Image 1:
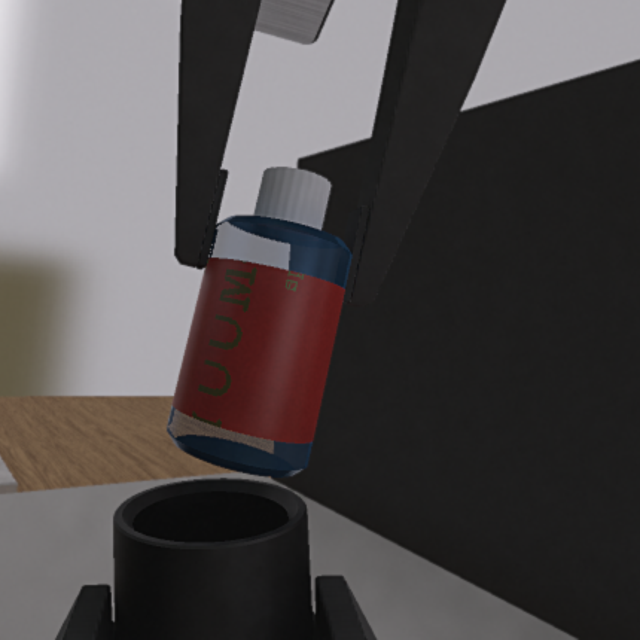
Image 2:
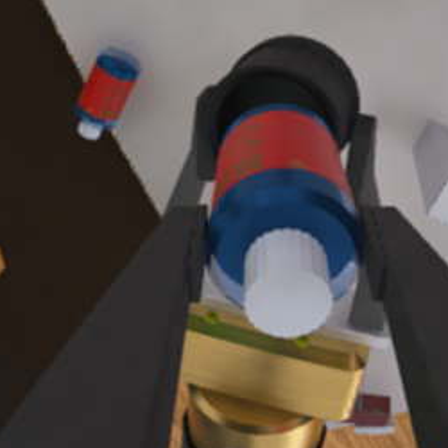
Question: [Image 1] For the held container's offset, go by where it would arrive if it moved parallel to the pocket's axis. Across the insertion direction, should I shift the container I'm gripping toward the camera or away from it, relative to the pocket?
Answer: I should shift it away from the camera.
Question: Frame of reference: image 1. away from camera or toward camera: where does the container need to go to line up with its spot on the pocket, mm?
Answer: away from camera, 1 mm
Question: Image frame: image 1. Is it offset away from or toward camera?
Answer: Toward
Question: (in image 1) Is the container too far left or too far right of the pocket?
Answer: right
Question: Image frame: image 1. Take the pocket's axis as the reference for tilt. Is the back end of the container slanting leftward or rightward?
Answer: It slants rightward.
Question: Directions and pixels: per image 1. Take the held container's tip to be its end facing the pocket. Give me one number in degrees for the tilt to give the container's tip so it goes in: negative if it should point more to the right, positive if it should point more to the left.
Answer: -15°
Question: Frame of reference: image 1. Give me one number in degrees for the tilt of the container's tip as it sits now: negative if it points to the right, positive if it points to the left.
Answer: +15°
